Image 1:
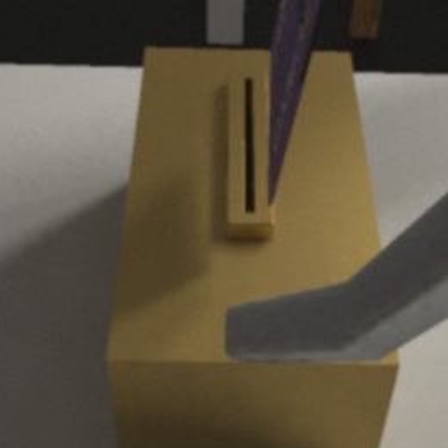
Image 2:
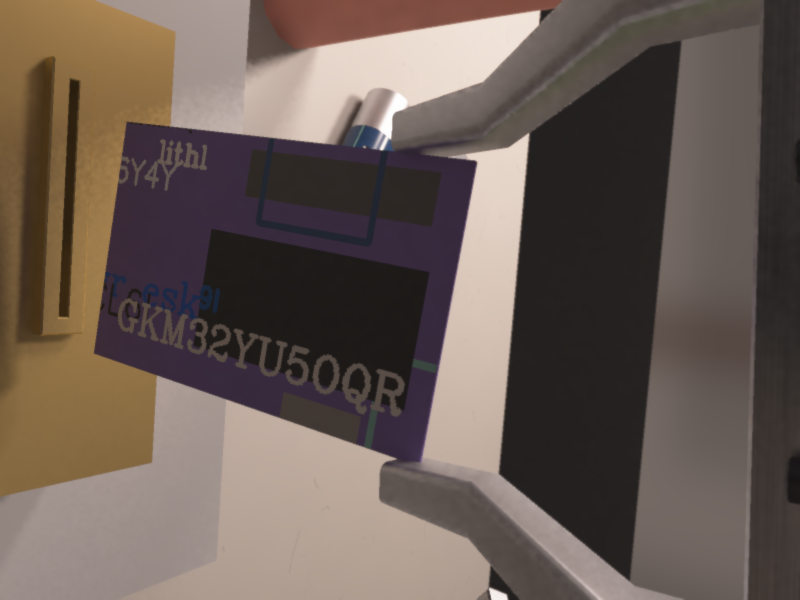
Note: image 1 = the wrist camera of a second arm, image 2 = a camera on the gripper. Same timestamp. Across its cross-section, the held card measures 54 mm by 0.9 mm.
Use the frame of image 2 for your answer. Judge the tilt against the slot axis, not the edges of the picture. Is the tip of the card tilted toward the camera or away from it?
toward
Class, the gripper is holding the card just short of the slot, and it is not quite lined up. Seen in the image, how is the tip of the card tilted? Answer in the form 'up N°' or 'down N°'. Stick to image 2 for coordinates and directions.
up 7°
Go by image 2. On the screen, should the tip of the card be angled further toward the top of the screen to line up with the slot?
No
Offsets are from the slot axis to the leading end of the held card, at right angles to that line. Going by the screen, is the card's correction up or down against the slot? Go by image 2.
The correction is up on the screen.
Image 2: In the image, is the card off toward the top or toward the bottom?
Bottom
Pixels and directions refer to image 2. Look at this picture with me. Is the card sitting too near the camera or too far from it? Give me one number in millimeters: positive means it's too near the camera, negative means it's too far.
-3.9 mm
